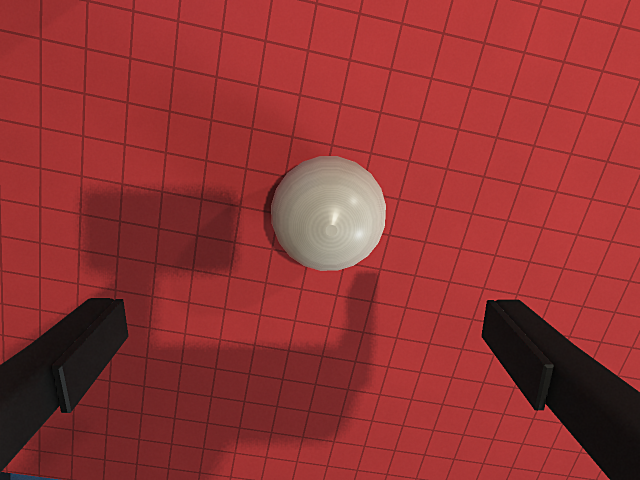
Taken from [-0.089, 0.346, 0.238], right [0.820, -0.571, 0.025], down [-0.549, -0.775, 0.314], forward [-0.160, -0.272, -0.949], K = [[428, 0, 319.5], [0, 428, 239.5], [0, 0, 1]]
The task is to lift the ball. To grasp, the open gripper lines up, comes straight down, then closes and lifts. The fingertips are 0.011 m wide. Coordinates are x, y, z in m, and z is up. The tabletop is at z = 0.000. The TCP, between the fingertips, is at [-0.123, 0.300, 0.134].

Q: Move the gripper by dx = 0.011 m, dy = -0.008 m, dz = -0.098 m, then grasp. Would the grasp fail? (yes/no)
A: no

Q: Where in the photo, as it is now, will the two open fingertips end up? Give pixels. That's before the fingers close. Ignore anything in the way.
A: [235, 220] and [432, 221]
